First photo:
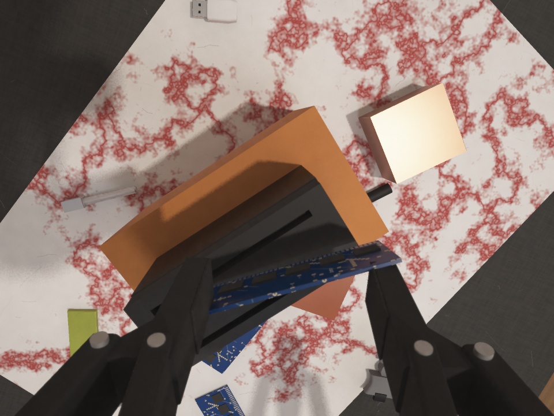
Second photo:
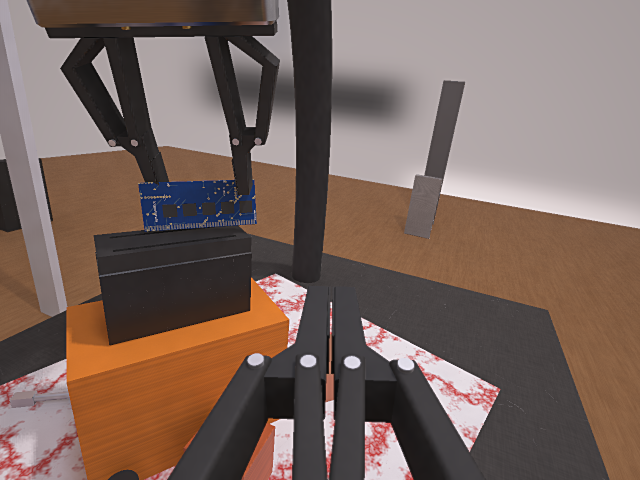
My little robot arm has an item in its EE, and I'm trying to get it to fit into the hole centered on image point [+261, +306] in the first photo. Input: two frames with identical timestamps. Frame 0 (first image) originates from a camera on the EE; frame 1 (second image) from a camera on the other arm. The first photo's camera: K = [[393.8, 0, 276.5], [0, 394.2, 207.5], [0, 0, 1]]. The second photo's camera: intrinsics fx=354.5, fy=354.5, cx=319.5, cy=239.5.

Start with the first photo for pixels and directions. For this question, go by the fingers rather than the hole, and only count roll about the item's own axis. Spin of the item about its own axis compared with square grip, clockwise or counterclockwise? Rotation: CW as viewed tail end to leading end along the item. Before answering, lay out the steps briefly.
Across its leading end, its midline runs from [199, 291] to [374, 242]
Square in the fingers, that would run from [196, 265] to [377, 269]
So it's rolled about 17° counterclockwise
Final answer: Counterclockwise
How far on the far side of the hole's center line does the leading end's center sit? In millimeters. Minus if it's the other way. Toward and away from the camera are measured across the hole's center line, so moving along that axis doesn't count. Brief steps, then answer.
The first photo: leading end at [285, 267], hole at [261, 306]
The second photo: leading end at [203, 227], hole at [179, 242]
Let g be the gap along the axis, d the offset away from the first photo's camera, and s the offset to the right in the first photo
s ≈ 13.4 mm
In the first photo it looks -15.9 mm out along the axis: 0.45 g + 0.89 d - 0.07 s = -15.9
In the second photo it looks 10.9 mm out along the axis: 0.92 g - 0.37 d - 0.09 s = 10.9
Solving: g = 5.3 mm, d = -19.5 mm
Final answer: -19.5
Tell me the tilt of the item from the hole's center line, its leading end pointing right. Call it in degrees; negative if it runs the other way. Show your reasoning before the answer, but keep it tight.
Leading end at [285, 267]
30 mm back along its center line: [284, 287]
If it were straight, that would be at [293, 297]
The difference has a component of 7.0 px left
At about 2.75 px/mm, that's 7.0 / 2.75 = 2.5 mm
Its tail end leans asin(2.5 / 30) = 5° that way, so its leading end points right
Final answer: 5
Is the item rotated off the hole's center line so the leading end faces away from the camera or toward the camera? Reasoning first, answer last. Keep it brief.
If it were straight, the item would be seen about 22° from end-on
It's seen about 14° from end-on
Its tail end leans 22 - 14 = 8° toward the camera, so its leading end points away from the camera
Final answer: Away
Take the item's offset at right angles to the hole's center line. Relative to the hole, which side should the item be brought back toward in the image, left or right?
Left
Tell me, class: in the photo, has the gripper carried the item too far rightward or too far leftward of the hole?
It has carried it too far rightward.
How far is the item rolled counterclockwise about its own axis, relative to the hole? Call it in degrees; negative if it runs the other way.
-17
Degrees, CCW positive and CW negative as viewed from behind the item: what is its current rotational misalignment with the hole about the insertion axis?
-17°
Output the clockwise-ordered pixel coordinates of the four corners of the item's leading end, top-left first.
[199, 289], [373, 241], [374, 244], [200, 292]
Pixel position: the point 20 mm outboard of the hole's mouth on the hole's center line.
[262, 329]
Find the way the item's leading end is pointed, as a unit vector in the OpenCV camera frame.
[0.04, -0.09, 1.00]
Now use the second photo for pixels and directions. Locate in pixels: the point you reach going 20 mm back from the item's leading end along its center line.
[200, 202]
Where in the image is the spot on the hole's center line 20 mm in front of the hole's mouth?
[178, 216]
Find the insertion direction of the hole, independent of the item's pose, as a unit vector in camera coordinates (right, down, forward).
[-0.09, 0.93, 0.37]
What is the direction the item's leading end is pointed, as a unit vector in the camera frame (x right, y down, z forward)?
[0.01, 0.97, 0.25]
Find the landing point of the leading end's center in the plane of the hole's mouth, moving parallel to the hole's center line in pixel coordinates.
[203, 233]
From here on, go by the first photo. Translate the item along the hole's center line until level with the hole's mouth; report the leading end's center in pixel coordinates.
[284, 263]
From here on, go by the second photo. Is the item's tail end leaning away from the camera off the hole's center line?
Yes
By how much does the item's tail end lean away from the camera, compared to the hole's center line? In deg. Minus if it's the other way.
9
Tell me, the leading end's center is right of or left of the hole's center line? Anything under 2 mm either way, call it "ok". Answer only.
Right
